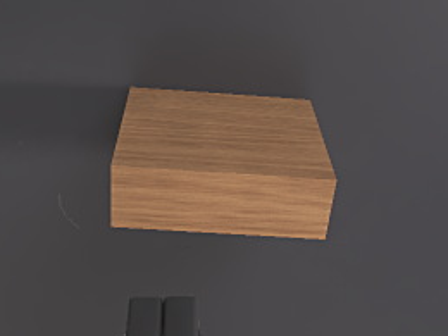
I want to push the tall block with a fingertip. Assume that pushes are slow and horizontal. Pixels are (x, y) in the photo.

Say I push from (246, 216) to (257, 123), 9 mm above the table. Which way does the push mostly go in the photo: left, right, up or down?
up

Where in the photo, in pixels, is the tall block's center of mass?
(220, 157)

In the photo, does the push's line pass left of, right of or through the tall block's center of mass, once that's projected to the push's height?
Right of it

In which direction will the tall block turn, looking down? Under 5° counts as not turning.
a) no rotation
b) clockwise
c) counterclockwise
c
